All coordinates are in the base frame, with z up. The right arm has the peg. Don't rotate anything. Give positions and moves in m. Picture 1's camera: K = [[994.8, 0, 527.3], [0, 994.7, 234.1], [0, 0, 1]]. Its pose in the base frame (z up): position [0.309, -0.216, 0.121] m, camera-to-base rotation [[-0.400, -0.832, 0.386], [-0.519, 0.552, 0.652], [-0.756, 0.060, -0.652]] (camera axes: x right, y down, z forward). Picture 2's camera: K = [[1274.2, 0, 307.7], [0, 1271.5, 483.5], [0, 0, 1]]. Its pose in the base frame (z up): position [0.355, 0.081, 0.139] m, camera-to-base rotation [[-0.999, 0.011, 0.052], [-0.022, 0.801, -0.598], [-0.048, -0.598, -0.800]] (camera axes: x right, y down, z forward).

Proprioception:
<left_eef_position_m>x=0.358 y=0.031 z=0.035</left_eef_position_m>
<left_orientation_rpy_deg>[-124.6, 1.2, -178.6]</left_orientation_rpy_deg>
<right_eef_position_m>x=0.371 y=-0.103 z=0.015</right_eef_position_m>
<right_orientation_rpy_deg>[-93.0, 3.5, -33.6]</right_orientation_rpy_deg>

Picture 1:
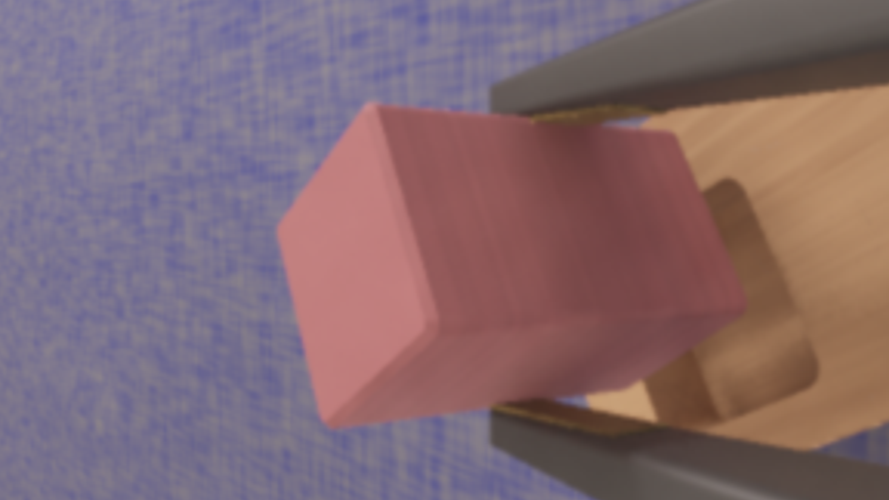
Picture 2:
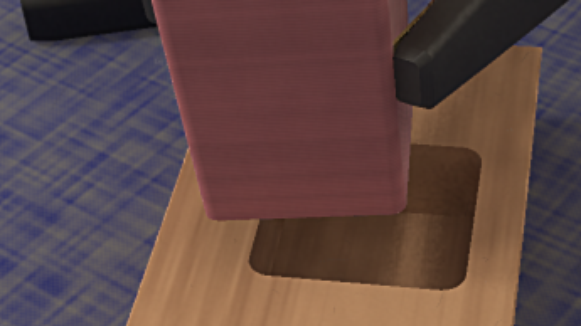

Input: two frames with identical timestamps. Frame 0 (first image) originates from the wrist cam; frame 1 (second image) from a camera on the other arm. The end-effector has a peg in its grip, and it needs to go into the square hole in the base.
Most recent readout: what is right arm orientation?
[-93.0, 3.5, -33.6]
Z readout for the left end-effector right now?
0.035 m
